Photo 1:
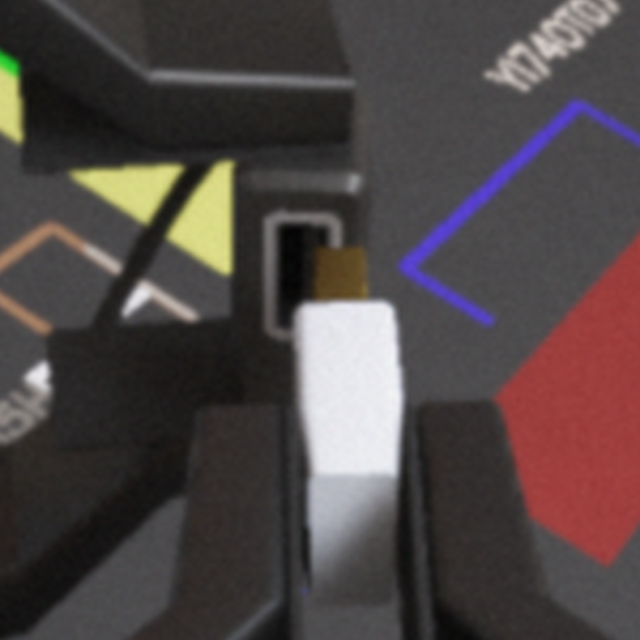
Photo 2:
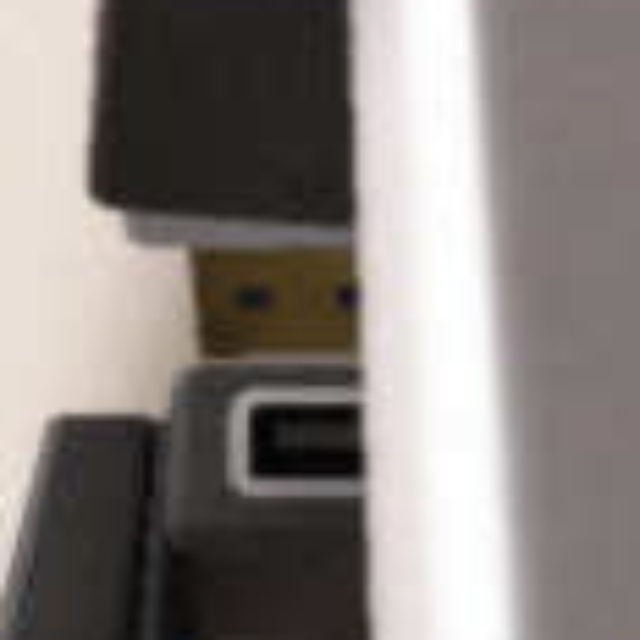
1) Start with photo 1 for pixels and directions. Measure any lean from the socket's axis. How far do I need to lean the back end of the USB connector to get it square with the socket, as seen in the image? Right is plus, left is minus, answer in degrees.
-2°
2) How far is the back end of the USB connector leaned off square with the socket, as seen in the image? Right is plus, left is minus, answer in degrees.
2°
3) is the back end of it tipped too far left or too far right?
right
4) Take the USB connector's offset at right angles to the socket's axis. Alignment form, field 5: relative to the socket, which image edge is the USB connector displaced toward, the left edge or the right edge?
Right edge
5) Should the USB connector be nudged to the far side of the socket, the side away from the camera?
Yes
